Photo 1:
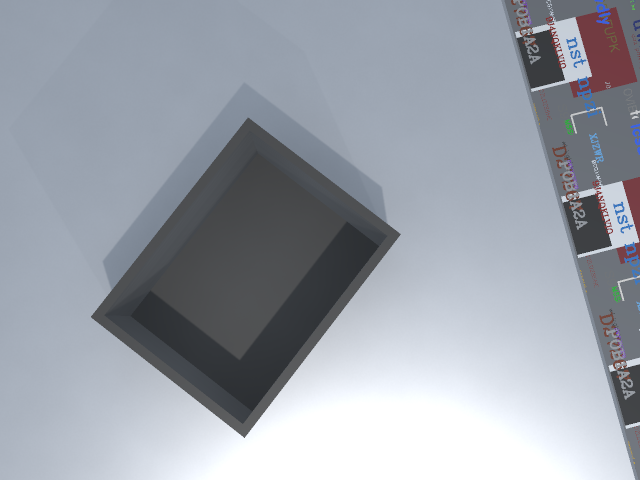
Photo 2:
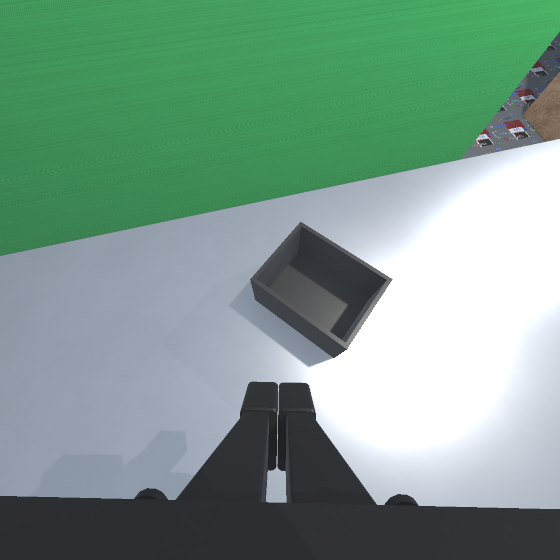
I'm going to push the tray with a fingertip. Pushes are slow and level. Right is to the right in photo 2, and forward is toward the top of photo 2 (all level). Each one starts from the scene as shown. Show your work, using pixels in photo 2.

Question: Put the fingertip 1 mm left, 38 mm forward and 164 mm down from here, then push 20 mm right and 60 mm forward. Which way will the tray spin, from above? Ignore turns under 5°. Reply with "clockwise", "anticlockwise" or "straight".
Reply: Center of mass: (316, 292)
Path: (277, 357) to (296, 298)
Looking along the push, its line passes 18 mm left of the center of mass.
Pushing on the left turns it clockwise.
Answer: clockwise

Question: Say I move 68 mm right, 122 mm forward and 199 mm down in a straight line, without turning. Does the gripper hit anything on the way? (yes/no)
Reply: Path of the gripper's tip: (278, 407) to (335, 289)
Height above the table: 186 mm to -13 mm
After 210 mm, the body of the gripper hits the tray at (366, 311).
Answer: yes
